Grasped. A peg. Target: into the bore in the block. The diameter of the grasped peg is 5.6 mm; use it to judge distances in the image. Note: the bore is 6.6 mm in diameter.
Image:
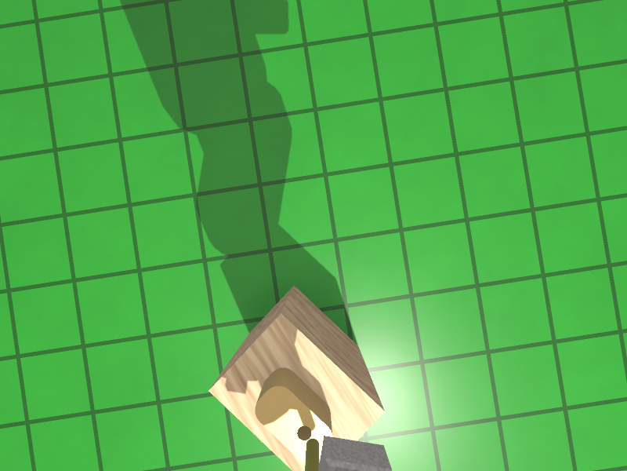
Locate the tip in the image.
[312, 445]

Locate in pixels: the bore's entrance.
[304, 433]

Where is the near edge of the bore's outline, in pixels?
[304, 425]

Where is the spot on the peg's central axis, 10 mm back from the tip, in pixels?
[312, 460]

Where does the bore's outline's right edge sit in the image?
[311, 433]

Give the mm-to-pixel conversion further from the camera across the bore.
2.2

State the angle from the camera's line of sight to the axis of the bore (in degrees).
30

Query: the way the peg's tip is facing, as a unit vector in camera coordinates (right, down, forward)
[0.01, 0.02, 1.00]

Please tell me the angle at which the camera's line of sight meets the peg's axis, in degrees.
31

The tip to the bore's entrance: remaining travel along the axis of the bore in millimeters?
7.5 mm

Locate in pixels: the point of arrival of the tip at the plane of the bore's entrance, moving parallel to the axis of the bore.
[312, 434]

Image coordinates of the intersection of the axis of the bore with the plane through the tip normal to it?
[303, 443]

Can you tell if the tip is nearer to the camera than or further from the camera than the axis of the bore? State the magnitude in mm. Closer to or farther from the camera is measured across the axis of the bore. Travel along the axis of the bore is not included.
0.5 mm further

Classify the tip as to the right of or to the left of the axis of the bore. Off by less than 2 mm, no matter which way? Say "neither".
Right

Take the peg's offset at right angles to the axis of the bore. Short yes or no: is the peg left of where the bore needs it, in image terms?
No

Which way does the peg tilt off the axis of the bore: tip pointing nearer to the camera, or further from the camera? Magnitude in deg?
0°

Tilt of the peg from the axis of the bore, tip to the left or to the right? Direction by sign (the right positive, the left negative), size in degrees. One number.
0
